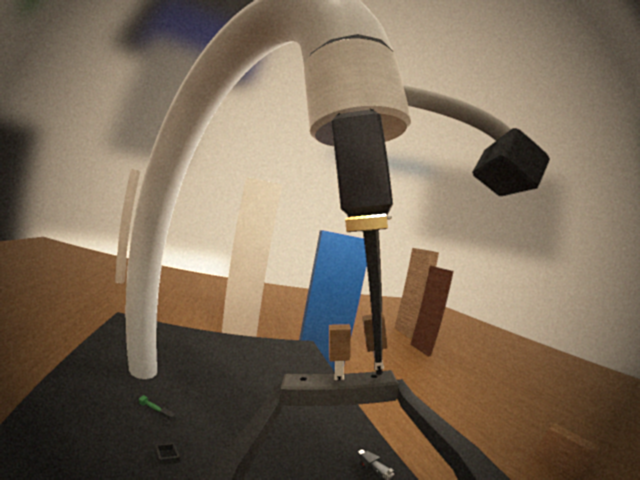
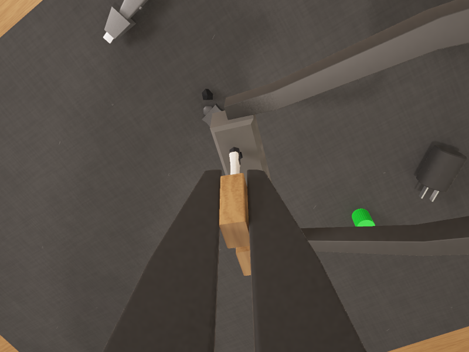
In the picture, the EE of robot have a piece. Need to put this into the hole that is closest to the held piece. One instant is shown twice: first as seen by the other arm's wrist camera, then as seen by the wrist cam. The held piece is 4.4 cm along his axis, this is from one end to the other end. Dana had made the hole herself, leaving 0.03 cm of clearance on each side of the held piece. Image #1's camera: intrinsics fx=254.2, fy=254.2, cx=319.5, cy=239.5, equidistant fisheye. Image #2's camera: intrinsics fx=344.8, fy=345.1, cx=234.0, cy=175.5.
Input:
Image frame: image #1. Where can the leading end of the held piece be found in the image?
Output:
(379, 373)
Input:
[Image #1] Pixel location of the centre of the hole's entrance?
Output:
(374, 376)
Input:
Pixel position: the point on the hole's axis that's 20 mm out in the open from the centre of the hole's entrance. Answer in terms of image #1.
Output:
(375, 351)
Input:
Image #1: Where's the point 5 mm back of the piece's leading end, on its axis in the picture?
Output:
(378, 367)
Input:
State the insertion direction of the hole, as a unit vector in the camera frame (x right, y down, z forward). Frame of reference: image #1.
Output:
[0.02, 1.00, 0.04]
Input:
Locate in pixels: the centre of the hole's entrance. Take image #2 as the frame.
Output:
(236, 155)
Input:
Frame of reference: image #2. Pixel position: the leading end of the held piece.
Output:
(234, 150)
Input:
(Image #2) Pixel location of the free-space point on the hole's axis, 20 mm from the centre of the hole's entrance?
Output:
(236, 183)
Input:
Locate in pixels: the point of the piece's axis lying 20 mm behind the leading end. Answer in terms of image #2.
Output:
(235, 184)
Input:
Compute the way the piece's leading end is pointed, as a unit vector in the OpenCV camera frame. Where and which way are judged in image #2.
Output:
[-0.01, -0.69, 0.73]
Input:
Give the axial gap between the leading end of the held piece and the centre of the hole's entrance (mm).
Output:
1.8
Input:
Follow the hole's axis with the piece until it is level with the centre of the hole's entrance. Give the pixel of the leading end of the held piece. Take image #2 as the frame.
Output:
(234, 148)
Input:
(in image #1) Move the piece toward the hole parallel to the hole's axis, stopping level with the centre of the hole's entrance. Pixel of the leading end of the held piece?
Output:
(379, 375)
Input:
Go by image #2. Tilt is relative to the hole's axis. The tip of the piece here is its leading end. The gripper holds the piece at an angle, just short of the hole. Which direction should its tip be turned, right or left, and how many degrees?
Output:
Right, 2 degrees
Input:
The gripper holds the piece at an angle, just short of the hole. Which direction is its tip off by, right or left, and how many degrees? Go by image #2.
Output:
Left, 2 degrees
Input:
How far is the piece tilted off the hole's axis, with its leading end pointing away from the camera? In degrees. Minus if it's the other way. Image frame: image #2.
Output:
-9
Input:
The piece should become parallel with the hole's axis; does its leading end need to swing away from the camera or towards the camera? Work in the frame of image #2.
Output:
away
